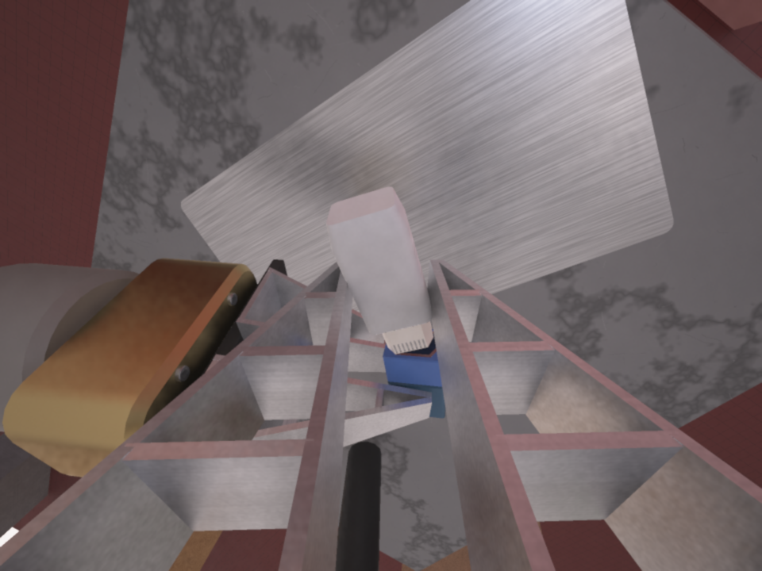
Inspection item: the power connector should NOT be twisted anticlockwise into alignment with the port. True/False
True

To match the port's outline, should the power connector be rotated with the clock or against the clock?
with

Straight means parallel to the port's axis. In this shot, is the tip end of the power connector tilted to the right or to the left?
It's tilted to the right.

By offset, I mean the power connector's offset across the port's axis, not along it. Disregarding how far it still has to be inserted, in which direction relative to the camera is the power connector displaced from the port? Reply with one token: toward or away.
toward

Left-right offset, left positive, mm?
1.4 mm

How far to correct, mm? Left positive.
-1.4 mm

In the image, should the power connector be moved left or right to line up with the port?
Right

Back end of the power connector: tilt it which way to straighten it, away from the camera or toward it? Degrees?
Toward the camera, 2°

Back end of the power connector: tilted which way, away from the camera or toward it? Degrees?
Away from the camera, 2°
